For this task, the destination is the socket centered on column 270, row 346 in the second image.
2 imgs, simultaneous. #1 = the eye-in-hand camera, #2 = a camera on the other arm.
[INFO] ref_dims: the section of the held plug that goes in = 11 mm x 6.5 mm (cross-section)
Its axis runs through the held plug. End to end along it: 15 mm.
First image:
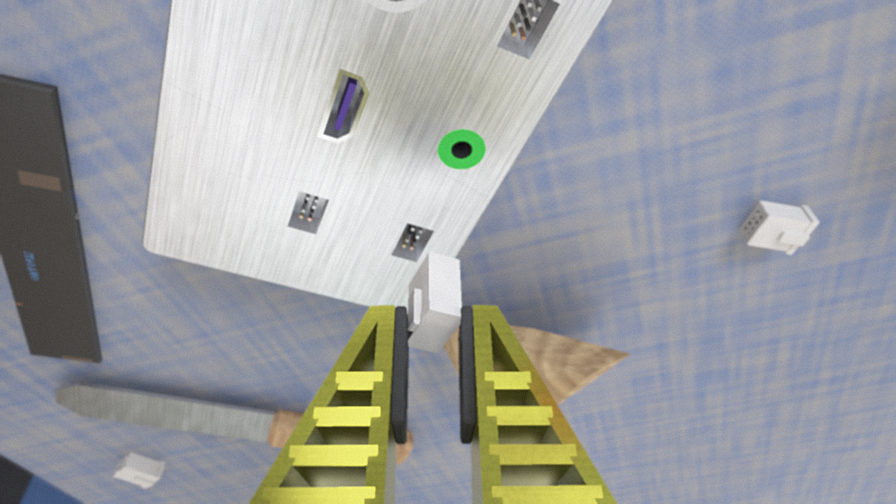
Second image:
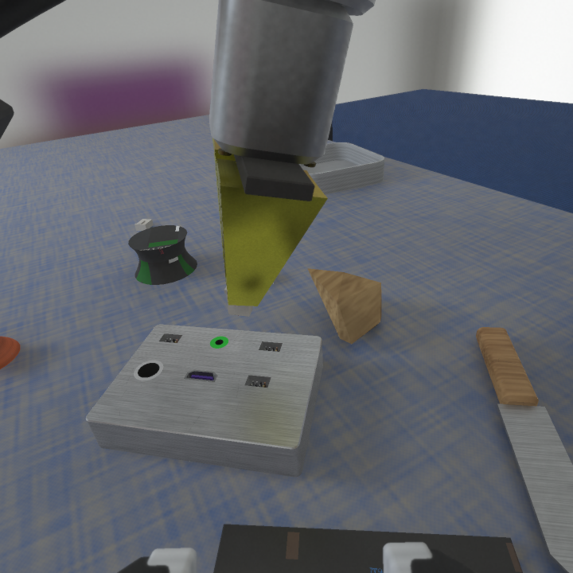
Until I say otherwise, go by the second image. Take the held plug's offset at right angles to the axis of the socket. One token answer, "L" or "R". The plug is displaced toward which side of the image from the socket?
L

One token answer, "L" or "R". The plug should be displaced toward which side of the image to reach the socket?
R

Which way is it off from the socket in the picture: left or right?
Left

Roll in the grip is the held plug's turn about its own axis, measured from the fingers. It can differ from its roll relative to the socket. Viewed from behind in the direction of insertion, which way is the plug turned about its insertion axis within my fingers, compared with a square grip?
Clockwise

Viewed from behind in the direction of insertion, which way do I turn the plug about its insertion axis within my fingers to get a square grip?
Anticlockwise

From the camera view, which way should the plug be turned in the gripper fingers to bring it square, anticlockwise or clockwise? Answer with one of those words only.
anticlockwise

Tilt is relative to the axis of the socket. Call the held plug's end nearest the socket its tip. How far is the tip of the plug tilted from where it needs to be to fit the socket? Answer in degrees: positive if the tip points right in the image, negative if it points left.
-4°

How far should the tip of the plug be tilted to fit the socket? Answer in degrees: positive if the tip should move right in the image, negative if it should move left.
+4°

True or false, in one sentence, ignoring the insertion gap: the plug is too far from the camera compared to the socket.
True, it is too far from the camera.

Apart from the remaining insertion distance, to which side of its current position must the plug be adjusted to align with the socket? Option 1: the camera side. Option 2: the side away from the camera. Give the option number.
1

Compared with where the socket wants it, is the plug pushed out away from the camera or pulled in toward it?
Pushed out
